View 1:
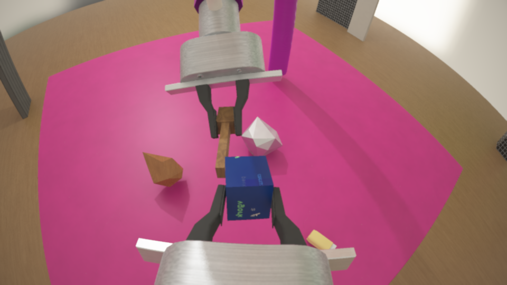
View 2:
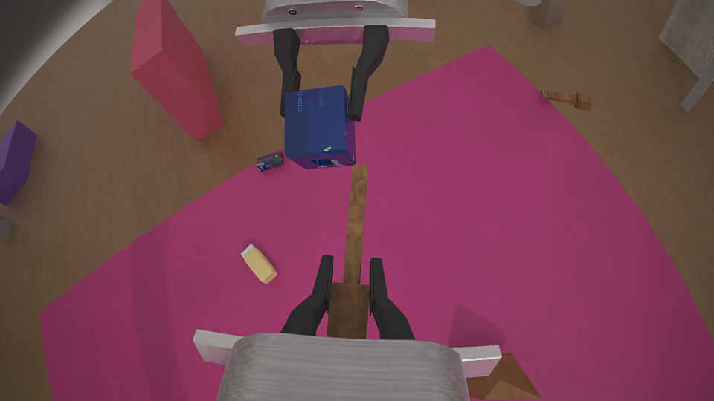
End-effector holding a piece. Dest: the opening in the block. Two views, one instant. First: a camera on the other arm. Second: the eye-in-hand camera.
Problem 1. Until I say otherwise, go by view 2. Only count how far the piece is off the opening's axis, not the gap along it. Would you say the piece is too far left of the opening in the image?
No

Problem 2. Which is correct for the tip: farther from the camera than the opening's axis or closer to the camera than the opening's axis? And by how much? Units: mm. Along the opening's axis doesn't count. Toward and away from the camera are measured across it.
0 mm

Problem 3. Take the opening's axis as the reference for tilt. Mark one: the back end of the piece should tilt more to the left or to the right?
right

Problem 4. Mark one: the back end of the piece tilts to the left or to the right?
left

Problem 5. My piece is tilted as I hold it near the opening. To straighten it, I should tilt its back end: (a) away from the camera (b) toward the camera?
a

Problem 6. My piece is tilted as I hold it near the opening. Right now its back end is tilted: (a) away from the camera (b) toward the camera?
b

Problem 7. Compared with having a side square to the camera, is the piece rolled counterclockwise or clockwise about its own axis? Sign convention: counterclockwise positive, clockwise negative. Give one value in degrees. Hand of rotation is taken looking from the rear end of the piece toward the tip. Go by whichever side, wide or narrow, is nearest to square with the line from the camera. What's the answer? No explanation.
4
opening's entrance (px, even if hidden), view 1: (244, 172)
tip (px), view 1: (220, 173)
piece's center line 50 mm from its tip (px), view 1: (225, 130)
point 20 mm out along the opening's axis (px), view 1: (242, 156)
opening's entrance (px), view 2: (323, 162)
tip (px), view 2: (360, 170)
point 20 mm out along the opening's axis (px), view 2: (324, 204)
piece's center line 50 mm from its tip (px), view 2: (352, 276)
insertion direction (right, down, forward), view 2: [-0.05, -0.99, 0.09]
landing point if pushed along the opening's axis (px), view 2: (360, 161)
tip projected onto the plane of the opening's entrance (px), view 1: (220, 176)
